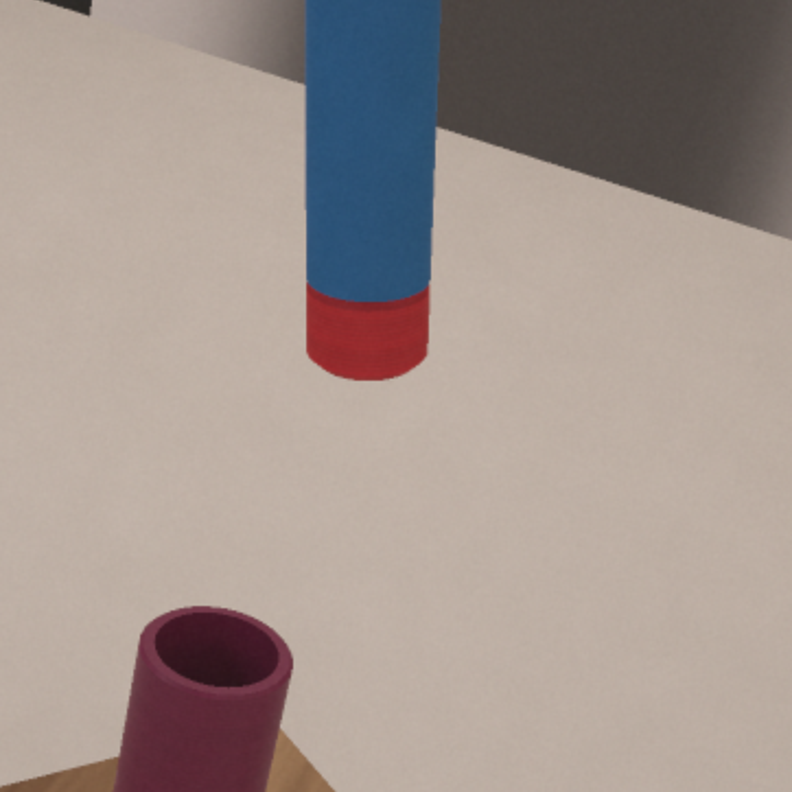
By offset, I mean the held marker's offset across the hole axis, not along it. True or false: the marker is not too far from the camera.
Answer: True

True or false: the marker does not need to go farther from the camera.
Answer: False

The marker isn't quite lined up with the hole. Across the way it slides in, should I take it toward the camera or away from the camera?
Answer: away

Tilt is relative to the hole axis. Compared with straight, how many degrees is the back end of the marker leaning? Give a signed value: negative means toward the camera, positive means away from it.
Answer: -4°

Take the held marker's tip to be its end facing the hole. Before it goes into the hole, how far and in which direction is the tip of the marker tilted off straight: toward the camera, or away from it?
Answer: 4° away from the camera

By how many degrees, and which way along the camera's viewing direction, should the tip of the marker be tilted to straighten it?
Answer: 4° toward the camera

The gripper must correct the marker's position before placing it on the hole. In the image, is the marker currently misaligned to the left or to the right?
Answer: To the right

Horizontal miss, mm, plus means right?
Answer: 8.8 mm

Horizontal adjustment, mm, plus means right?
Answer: -8.8 mm

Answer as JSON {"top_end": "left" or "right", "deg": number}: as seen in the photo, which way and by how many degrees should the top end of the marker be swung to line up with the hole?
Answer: {"top_end": "right", "deg": 10}

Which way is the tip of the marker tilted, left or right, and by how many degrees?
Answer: Right, 10 degrees
